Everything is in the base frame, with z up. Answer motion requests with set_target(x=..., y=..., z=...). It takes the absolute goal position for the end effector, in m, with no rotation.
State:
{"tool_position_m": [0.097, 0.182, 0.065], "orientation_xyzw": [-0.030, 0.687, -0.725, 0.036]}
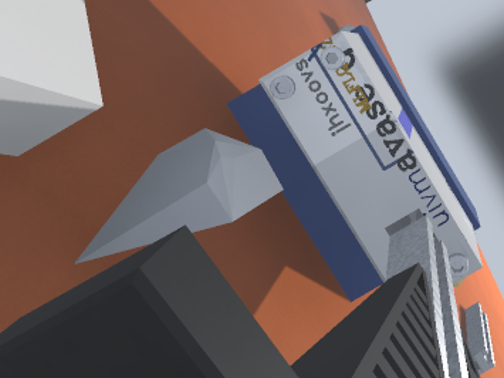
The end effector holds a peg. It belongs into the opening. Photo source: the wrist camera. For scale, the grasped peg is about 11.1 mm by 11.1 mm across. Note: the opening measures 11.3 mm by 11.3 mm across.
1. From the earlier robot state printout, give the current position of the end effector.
[0.097, 0.182, 0.065]
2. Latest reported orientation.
[-0.030, 0.687, -0.725, 0.036]
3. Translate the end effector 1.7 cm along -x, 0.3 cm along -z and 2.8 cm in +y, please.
set_target(x=0.080, y=0.210, z=0.062)
